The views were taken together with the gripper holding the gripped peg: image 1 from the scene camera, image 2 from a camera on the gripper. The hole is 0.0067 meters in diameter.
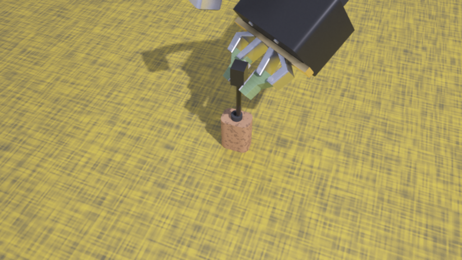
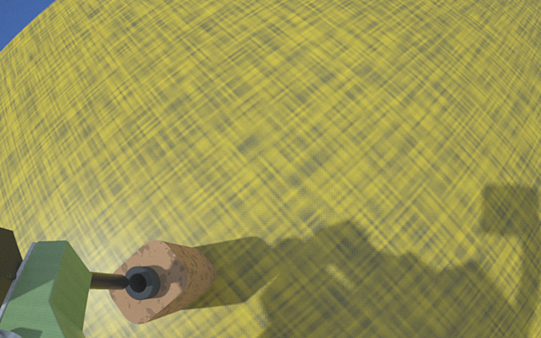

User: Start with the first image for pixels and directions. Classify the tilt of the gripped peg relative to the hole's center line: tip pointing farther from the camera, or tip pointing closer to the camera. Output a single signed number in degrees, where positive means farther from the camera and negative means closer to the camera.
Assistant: 5
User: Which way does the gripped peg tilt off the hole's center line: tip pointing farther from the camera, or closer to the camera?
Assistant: farther
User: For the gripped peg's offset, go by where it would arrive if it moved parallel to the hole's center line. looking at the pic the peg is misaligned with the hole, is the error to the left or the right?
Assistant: to the right
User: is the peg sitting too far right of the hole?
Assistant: yes
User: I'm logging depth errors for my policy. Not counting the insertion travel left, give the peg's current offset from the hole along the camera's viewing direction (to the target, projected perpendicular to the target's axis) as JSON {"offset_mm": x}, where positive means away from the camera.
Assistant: {"offset_mm": -3.2}
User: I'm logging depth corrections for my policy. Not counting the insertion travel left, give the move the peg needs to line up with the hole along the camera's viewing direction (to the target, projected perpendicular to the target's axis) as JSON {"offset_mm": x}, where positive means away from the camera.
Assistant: {"offset_mm": 3.2}
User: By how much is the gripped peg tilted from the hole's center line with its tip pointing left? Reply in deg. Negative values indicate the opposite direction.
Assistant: 0
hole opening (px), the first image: [236, 113]
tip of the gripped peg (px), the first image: [238, 115]
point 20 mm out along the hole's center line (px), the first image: [236, 99]
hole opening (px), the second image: [137, 283]
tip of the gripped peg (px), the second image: [126, 282]
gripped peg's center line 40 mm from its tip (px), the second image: [36, 275]
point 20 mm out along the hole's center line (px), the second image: [105, 285]
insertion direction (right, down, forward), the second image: [0.06, 0.30, 0.95]
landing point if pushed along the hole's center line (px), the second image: [128, 282]
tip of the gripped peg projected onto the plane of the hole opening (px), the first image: [238, 116]
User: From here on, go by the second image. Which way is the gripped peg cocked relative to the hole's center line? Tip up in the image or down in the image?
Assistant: down
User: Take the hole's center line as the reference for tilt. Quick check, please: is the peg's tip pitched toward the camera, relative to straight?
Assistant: Yes
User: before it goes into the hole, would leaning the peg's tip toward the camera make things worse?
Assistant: yes
